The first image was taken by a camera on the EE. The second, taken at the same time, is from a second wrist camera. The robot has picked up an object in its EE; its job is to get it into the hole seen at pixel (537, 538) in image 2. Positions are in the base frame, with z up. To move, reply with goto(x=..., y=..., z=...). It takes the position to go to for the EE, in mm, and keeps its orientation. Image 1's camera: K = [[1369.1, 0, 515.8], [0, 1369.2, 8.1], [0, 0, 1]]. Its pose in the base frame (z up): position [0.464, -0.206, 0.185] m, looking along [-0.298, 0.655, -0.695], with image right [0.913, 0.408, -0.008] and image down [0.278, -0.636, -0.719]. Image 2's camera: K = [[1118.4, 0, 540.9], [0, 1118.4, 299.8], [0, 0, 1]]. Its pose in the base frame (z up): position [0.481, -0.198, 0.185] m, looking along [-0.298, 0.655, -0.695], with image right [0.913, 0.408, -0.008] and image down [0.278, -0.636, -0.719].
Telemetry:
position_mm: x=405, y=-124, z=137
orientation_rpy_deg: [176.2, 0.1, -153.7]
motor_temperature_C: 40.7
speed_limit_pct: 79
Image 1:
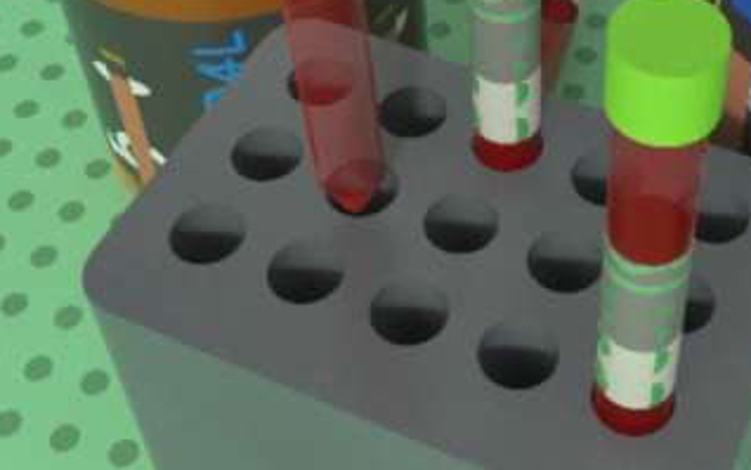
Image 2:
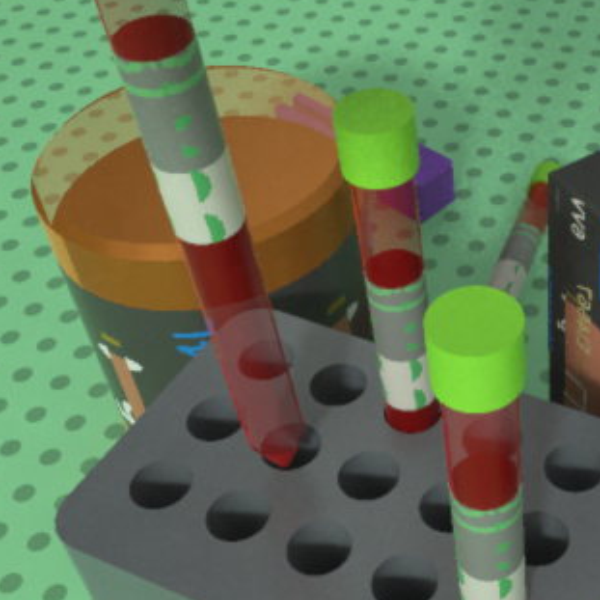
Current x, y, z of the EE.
x=405, y=-124, z=137
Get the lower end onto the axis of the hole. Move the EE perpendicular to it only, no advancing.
goto(x=446, y=-121, z=137)
